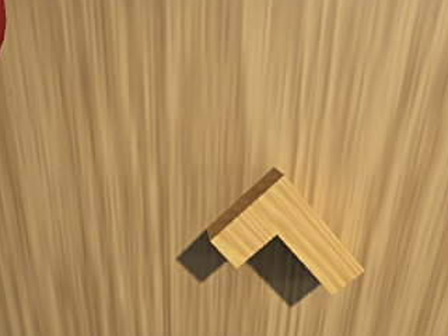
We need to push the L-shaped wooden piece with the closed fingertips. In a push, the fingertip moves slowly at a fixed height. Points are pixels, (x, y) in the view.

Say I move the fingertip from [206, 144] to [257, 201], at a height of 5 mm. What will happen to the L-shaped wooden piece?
It slides along with almost no turn.
